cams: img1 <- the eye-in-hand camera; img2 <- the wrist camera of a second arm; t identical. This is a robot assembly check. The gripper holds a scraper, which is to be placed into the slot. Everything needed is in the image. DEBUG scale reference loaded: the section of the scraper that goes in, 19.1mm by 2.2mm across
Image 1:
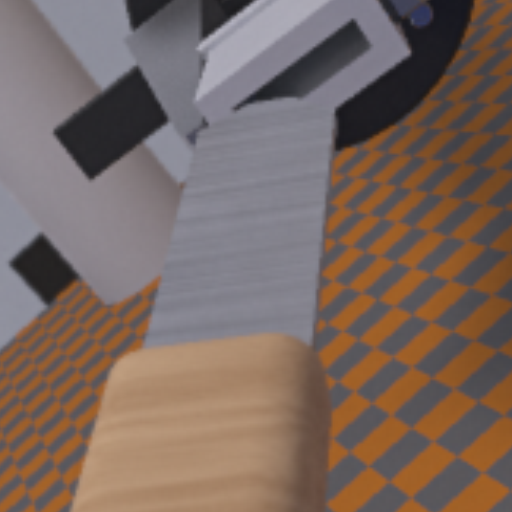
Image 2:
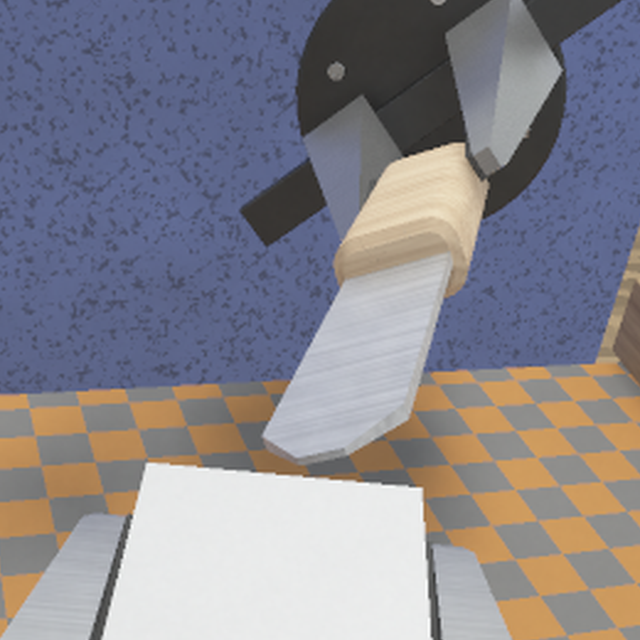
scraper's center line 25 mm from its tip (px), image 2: (355, 374)
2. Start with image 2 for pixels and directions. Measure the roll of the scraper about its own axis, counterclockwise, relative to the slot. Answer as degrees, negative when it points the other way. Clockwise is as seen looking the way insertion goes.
-25
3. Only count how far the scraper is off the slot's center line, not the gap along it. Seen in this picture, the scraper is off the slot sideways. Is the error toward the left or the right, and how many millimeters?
Toward the right, 4.2 mm
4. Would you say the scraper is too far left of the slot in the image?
No
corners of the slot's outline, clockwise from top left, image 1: (231, 109), (353, 17), (372, 47), (250, 136)
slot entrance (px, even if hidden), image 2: (280, 520)
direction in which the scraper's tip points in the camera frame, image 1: [0.12, -0.67, 0.73]
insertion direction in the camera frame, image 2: [-0.04, 0.63, -0.77]
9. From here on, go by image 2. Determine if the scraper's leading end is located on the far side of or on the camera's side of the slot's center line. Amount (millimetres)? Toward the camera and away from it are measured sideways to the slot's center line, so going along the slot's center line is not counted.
1.2 mm to the camera's side
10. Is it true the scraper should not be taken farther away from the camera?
No
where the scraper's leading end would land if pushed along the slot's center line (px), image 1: (272, 88)
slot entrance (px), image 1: (301, 78)
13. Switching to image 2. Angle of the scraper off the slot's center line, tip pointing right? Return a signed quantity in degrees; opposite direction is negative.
-10
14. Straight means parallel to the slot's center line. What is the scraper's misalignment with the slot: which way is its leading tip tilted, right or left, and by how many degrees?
Left, 10 degrees
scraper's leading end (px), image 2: (321, 456)
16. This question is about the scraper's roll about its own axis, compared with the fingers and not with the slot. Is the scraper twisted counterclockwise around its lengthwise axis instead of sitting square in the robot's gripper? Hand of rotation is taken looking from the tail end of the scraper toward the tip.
yes
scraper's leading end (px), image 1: (271, 103)
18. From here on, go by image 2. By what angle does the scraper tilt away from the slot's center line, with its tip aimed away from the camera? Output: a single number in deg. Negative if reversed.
-9
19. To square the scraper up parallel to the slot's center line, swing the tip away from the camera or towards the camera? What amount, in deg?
9° away
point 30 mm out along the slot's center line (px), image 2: (294, 375)
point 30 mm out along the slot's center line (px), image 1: (301, 123)
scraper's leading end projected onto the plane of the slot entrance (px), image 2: (318, 515)
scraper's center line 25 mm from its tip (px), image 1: (256, 186)
